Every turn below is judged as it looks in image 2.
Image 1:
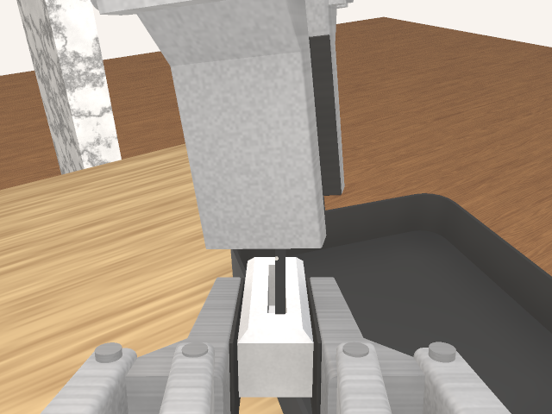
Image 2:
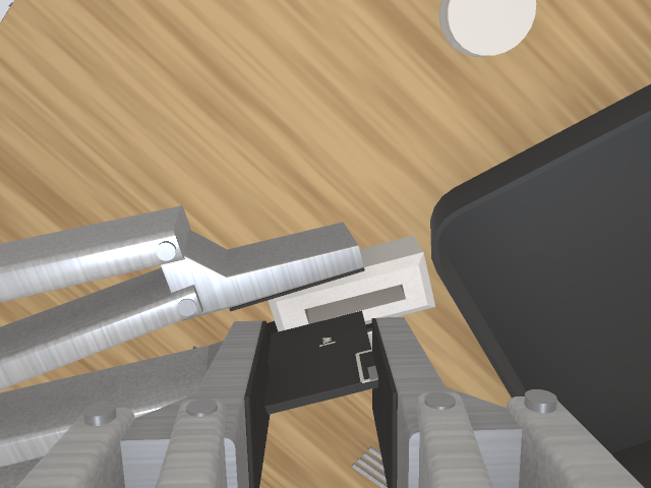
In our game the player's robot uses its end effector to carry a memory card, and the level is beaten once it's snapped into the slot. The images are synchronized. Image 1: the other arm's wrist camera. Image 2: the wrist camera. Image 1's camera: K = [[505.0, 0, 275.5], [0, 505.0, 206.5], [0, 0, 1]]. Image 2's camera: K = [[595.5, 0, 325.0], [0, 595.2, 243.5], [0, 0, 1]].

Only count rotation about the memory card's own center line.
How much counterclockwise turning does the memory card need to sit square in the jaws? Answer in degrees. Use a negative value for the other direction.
-13
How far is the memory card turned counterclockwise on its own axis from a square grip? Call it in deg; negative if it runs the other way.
13
